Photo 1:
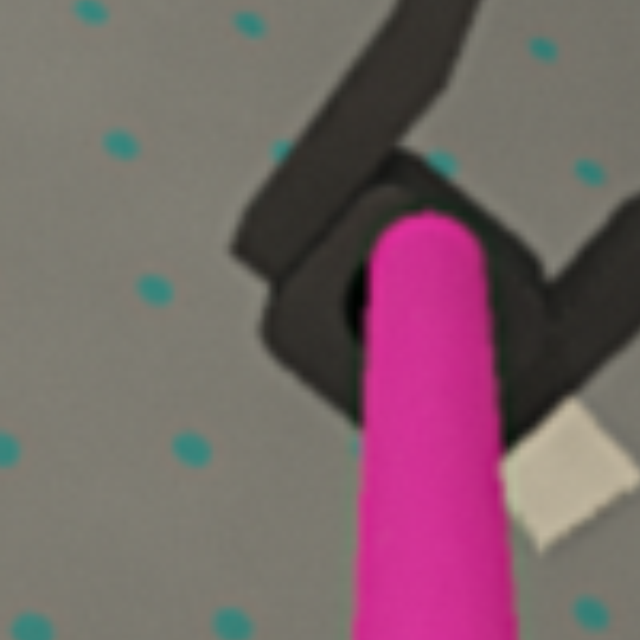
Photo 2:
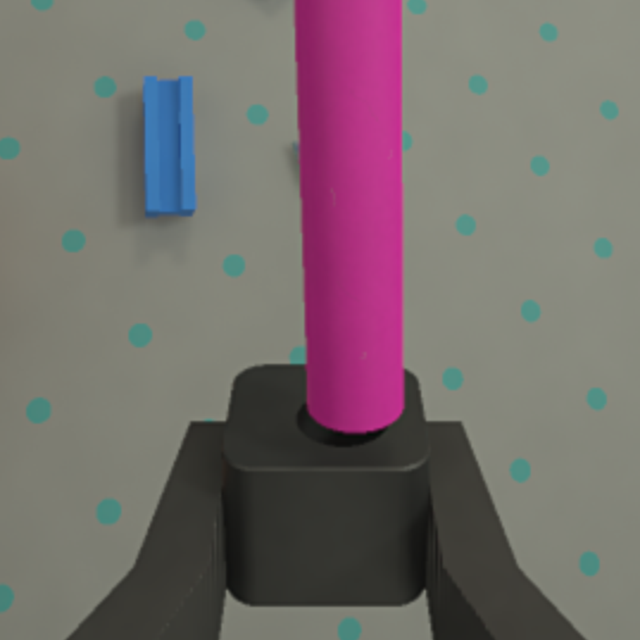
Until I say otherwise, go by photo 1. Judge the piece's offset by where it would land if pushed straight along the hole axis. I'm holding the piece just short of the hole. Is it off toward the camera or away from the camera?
It's off toward the camera.
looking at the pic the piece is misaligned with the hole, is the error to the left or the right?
to the right
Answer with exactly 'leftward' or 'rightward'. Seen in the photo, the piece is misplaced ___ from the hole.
rightward
